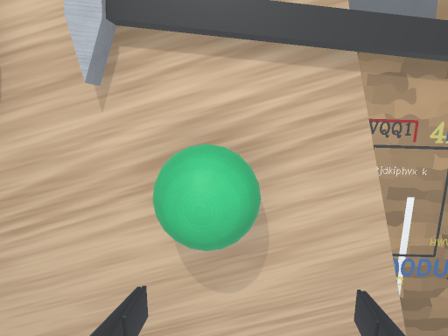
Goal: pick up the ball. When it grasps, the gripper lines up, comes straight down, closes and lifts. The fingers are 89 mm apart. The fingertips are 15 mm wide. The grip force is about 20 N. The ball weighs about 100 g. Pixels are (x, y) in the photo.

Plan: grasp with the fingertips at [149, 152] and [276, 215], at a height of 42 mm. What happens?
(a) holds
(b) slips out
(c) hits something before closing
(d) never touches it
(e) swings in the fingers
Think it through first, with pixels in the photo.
Way in: clear.
The fingers overlap it by 27 mm from their tips.
Width at the pads: 66 mm
Once gripped, the pads press on it about 10° from head-on.
Weight: about 100 g
Center of mass: [207, 197], 12 mm horizontally from the middle of where it's gripped
The pads can hold that.
Answer: a
